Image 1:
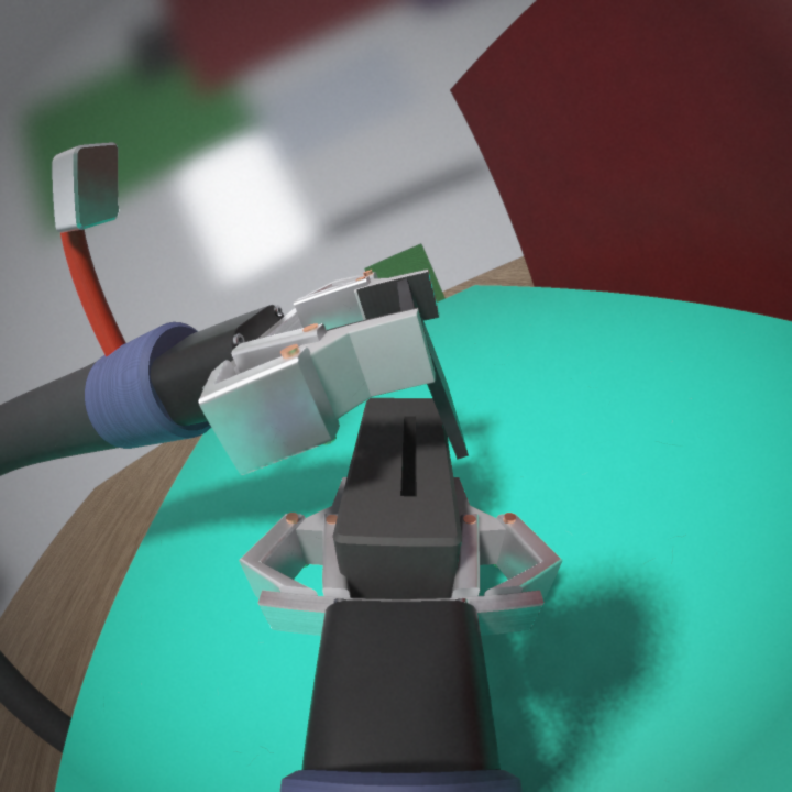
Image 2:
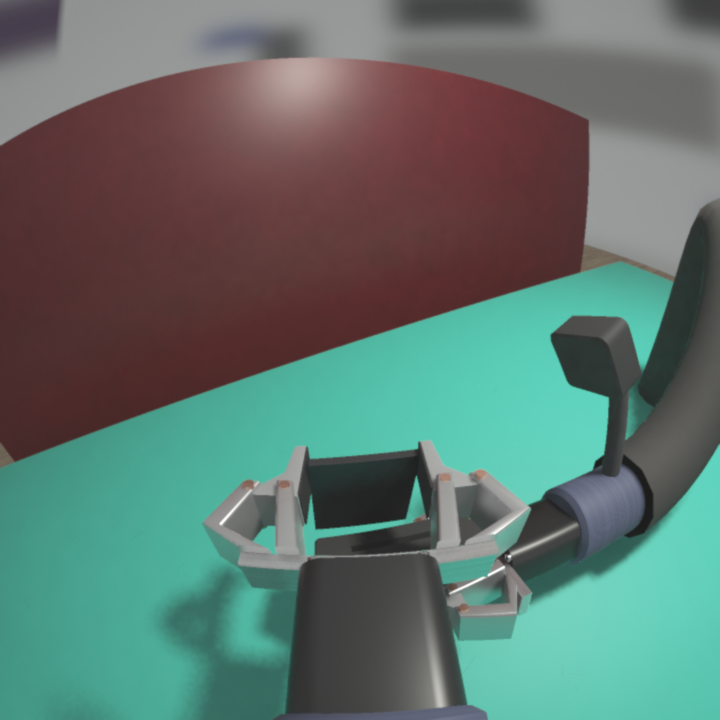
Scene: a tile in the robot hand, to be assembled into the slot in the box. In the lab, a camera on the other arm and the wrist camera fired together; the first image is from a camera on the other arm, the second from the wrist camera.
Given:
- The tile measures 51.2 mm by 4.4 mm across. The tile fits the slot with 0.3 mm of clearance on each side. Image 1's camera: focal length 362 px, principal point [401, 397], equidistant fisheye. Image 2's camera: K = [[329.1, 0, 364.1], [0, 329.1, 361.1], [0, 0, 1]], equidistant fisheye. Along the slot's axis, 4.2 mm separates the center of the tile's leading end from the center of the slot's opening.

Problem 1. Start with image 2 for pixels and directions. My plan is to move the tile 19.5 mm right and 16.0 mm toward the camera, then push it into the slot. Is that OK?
Not yet. Tilt the tile's rear end 9° left and 21° away from the camera, pivoting on its leading end. Roll it 3° clockwise, as seen from its rear end. Then make that move, and guide it straight in.

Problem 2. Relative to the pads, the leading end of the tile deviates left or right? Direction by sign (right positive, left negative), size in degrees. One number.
-4

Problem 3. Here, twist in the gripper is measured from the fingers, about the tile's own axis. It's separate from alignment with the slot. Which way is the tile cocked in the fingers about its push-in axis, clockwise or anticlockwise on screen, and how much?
anticlockwise, 8°

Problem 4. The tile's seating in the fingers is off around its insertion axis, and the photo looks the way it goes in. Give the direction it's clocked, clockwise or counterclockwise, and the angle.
counterclockwise, 8°
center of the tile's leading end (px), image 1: [452, 416]
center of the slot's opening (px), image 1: [409, 450]
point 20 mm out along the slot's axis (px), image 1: [410, 401]
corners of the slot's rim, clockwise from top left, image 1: [404, 416], [415, 416], [416, 496], [400, 496]
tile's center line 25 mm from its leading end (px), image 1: [432, 365]
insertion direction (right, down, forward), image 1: [0.00, 0.90, 0.43]
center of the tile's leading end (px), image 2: [360, 522]
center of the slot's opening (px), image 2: [400, 540]
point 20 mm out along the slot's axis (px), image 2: [396, 510]
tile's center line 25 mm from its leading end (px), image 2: [362, 496]
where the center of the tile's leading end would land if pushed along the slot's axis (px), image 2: [361, 528]
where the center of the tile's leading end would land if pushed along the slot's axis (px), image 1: [451, 425]

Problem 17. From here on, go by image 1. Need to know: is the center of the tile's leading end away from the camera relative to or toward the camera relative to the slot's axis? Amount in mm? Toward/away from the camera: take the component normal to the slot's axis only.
19.6 mm away

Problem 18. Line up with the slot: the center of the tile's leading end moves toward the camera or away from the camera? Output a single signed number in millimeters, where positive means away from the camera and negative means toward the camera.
-19.6
